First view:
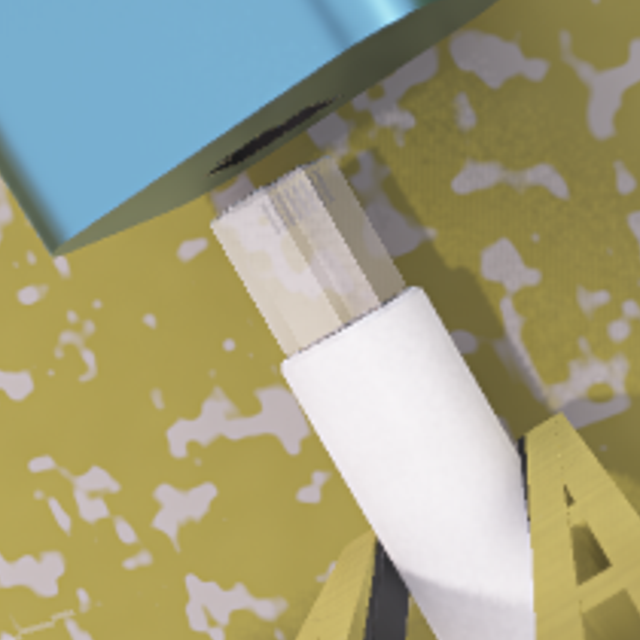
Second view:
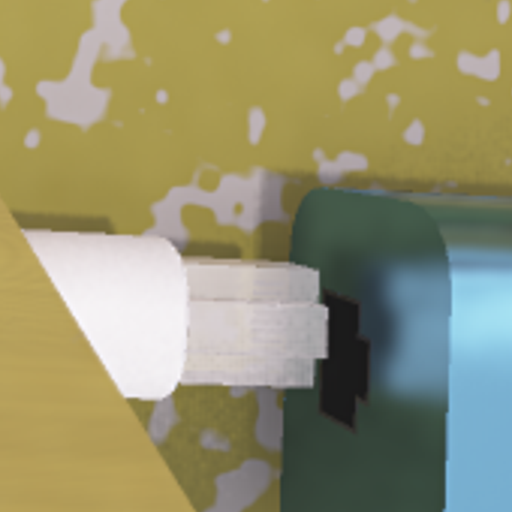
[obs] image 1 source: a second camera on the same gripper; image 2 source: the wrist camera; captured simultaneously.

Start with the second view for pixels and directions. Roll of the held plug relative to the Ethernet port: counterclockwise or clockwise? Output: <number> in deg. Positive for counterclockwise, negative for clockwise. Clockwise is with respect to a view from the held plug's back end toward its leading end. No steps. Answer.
+1
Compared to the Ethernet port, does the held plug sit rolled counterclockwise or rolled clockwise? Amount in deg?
1 degree counterclockwise
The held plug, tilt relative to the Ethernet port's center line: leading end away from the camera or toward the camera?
Away
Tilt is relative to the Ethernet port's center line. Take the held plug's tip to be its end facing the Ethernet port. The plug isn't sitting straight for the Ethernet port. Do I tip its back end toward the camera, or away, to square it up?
Away
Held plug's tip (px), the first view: [269, 188]
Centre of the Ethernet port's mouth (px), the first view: [272, 135]
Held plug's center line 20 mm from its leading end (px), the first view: [374, 368]
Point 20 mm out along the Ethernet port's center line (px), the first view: [383, 316]
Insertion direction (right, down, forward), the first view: [-0.52, -0.85, -0.05]
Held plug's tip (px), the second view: [302, 323]
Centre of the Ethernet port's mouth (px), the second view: [339, 358]
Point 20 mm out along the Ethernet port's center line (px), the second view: [152, 352]
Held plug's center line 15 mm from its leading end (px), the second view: [164, 317]
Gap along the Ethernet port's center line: 4 mm
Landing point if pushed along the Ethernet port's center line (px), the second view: [338, 324]
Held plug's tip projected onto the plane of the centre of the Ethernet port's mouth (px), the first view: [248, 152]
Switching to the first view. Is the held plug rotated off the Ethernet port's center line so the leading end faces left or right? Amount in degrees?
1 degree right
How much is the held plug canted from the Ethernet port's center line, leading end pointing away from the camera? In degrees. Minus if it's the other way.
+1
